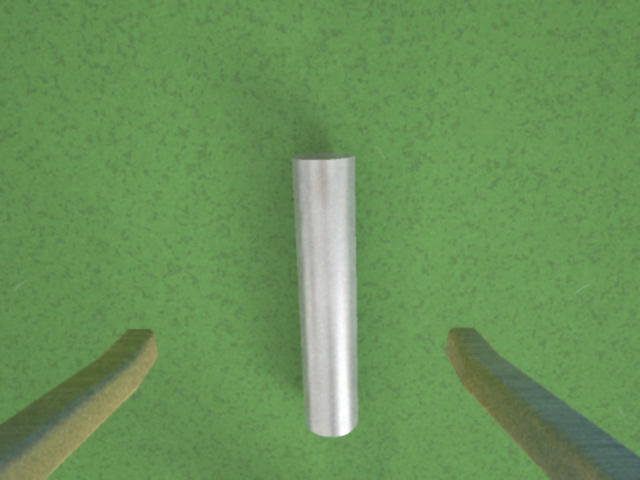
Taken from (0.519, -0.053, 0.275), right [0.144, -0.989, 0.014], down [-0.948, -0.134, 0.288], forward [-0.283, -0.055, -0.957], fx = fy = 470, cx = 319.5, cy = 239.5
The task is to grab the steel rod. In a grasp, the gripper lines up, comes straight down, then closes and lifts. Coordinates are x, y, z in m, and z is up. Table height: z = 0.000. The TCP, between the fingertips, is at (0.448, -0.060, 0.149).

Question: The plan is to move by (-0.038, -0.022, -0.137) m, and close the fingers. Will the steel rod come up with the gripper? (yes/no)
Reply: yes

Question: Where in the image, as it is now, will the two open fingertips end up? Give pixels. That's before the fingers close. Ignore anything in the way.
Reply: (262, 290) and (405, 290)

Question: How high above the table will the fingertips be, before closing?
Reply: 0.011 m

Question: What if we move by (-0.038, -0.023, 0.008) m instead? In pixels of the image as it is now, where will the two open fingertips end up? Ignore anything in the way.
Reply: (216, 476) and (497, 473)

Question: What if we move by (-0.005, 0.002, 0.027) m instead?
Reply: (110, 416) and (462, 414)
